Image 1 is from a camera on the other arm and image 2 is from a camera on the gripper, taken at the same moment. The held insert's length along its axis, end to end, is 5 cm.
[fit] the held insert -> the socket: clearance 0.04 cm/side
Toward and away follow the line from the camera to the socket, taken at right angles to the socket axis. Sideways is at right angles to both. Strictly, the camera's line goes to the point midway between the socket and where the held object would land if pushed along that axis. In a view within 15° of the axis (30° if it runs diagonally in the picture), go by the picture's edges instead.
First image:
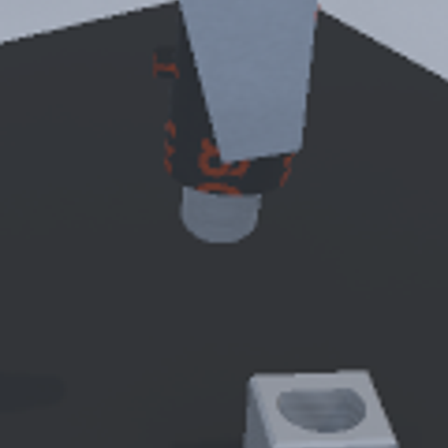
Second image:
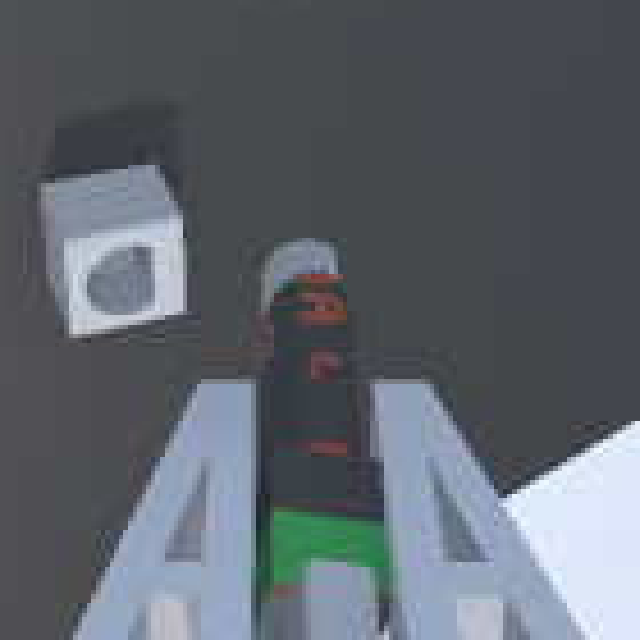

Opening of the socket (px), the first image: (321, 406)
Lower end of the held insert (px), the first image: (218, 216)
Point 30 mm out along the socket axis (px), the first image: (355, 72)
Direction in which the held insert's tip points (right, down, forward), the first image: [0.05, 0.63, 0.77]
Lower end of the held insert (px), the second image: (305, 271)
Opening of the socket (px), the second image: (127, 281)
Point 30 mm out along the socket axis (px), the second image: (245, 543)
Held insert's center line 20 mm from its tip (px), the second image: (311, 460)
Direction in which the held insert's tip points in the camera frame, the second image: [0.00, -0.58, 0.82]
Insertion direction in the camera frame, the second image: [-0.33, -0.55, 0.77]
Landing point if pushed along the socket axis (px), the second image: (253, 184)
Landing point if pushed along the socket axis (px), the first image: (211, 335)

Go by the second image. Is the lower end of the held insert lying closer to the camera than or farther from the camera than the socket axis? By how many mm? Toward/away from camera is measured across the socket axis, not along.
3.0 mm closer

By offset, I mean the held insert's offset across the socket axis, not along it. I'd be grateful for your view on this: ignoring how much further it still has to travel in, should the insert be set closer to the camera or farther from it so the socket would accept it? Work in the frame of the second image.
farther

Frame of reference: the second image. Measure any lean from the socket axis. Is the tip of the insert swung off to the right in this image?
Yes.

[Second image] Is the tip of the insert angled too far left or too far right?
Too far right

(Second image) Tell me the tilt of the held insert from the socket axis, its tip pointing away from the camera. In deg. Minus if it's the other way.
7

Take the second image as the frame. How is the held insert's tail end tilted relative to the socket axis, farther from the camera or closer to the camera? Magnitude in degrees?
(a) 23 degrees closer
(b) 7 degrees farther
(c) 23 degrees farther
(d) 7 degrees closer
d

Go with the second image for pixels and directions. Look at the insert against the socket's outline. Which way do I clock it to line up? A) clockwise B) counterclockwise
B

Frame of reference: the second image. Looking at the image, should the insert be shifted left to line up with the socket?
Yes
